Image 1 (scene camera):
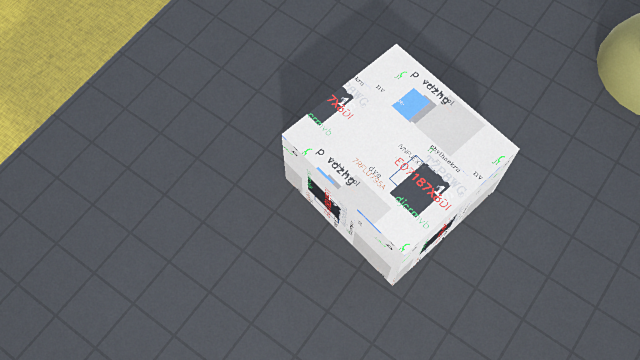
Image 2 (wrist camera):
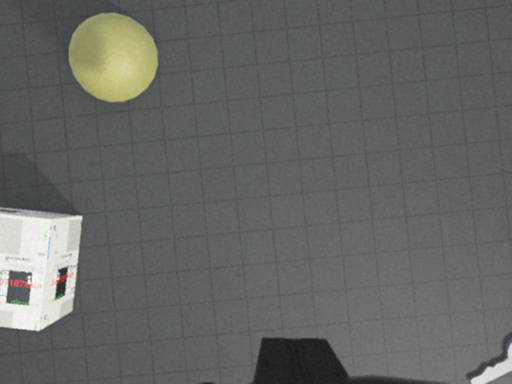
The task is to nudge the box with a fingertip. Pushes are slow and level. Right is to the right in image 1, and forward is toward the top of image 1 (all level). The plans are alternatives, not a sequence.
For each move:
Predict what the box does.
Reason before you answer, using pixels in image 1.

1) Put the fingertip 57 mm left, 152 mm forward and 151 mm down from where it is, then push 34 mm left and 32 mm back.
Center of mass: (394, 164)
Path: (528, 127) to (461, 188)
Looking along the push, its line passes 25 mm left of the center of mass.
Pushing on the left turns it clockwise.
Answer: It slides, and turns clockwise by about 15° (seen from above).

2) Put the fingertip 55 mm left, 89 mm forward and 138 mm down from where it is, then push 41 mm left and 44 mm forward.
Center of mass: (394, 164)
Path: (562, 245) to (455, 149)
Looking along the push, its line passes 26 mm right of the center of mass.
Pushing on the right turns it counterclockwise.
Answer: It slides, and turns counterclockwise by about 25° (seen from above).

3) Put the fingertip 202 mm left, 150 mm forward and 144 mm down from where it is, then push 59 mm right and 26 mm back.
Center of mass: (394, 164)
Path: (220, 121) to (349, 172)
Looking along the push, its line passes 8 mm right of the center of mass.
Pushing on the right turns it counterclockwise.
Answer: It slides, and turns counterclockwise by about 10° (seen from above).
